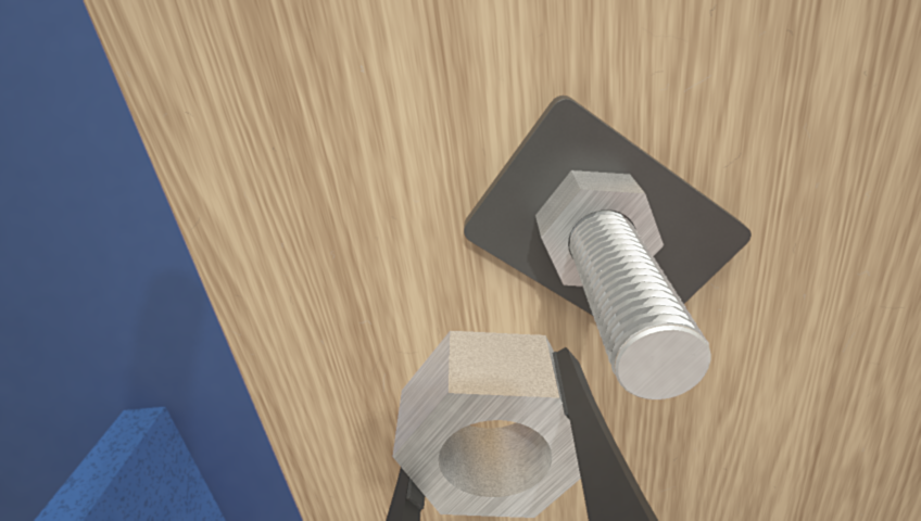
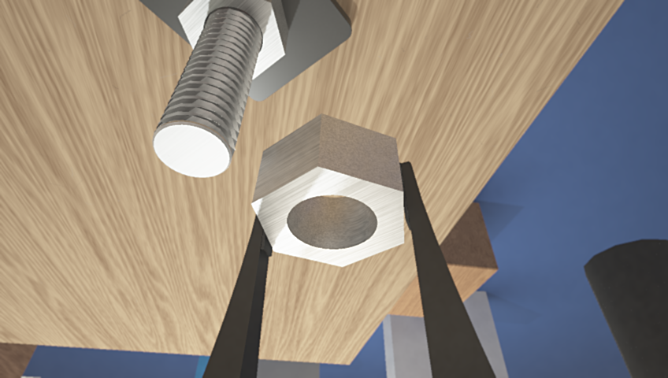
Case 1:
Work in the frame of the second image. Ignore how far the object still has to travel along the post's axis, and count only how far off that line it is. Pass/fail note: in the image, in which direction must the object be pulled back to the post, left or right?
Left
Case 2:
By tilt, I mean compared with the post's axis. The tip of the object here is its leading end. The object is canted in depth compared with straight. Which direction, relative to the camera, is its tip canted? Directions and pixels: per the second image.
Away from the camera
